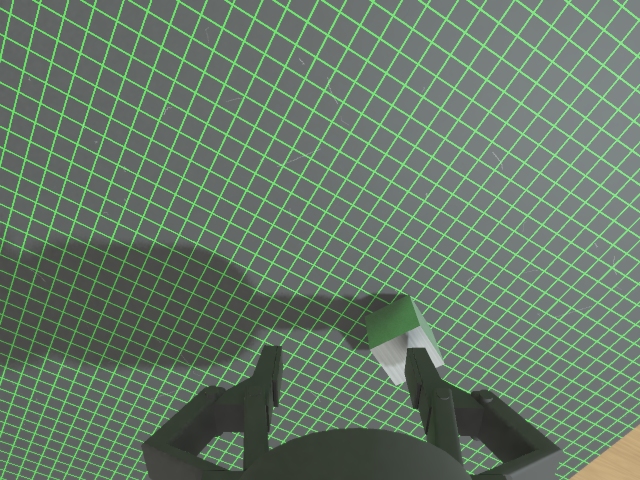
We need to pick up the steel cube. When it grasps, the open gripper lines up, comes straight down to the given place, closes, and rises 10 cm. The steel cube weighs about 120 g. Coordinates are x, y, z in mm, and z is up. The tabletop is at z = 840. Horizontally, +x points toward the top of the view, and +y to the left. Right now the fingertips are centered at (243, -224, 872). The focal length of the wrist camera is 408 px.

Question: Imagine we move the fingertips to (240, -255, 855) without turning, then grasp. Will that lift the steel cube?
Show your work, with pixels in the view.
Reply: Open fingertips: (353, 339) and (465, 341)
Their height above the table: 15 mm
Way in: clear.
The fingers overlap it by 9 mm from their tips.
Width at the pads: 33 mm
Once gripped, the pads press on it head-on.
Weight: about 120 g
Center of mass: (402, 339), 2 mm horizontally from the middle of where it's gripped
The pads can hold that.
Answer: Yes.

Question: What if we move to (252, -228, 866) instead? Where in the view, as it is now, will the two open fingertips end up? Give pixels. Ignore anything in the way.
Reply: (293, 331) and (414, 333)

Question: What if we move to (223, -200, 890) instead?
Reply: (221, 427) and (349, 429)
